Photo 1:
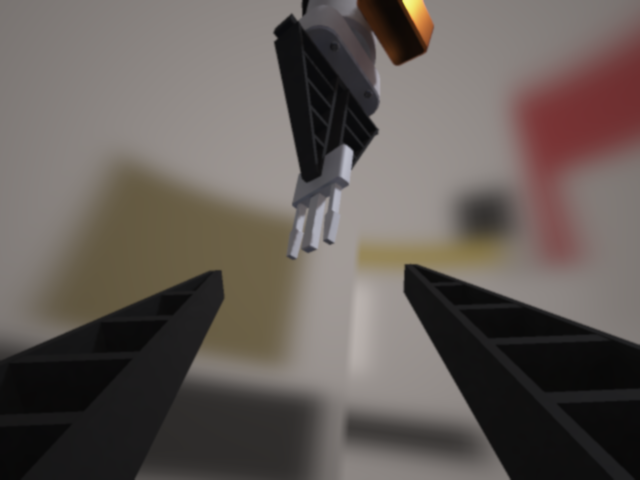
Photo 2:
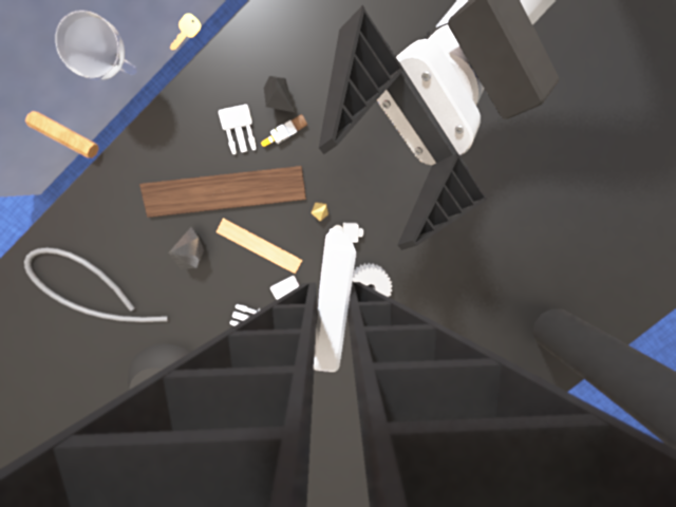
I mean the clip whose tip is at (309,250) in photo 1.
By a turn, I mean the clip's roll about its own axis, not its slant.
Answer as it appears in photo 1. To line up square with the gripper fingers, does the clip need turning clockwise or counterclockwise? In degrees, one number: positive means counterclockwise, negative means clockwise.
-9
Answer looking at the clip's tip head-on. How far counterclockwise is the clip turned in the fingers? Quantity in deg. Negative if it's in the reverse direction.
9
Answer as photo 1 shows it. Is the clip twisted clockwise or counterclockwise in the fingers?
Counterclockwise
